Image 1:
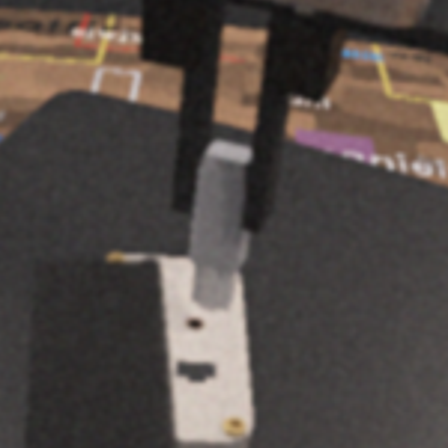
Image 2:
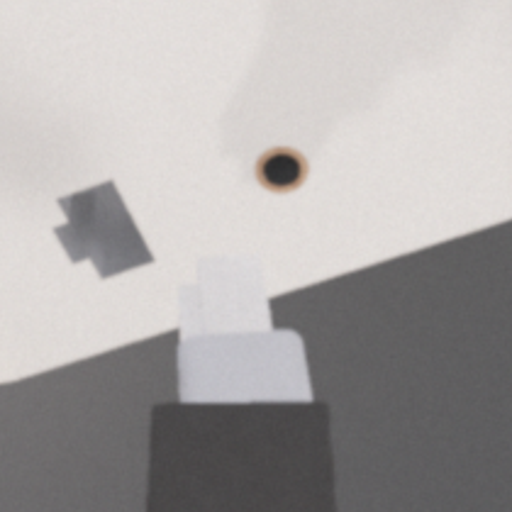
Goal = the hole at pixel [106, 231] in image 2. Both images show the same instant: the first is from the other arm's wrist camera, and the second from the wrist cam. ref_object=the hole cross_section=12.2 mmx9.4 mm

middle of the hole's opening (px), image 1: x=196, y=369
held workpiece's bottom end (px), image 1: x=212, y=301
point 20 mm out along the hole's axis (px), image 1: x=203, y=318
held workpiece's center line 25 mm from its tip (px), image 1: x=221, y=230
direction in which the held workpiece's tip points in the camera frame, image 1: [-0.04, 0.76, 0.64]
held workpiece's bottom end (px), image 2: x=229, y=299
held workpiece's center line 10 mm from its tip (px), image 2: x=236, y=356
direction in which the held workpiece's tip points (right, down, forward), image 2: [-0.07, -0.69, 0.72]
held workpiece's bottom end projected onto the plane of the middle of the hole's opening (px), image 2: x=228, y=217
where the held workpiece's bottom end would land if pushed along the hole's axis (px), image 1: x=206, y=340
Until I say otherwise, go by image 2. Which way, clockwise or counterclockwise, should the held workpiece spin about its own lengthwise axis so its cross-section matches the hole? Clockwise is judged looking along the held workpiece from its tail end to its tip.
counterclockwise
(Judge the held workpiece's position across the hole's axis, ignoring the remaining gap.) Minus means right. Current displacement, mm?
-14.0 mm
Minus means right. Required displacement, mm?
14.0 mm
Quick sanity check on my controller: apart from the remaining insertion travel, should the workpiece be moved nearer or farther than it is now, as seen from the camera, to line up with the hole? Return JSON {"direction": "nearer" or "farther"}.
{"direction": "farther"}
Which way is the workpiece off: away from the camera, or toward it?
toward
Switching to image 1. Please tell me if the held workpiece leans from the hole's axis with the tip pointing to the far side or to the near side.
near side
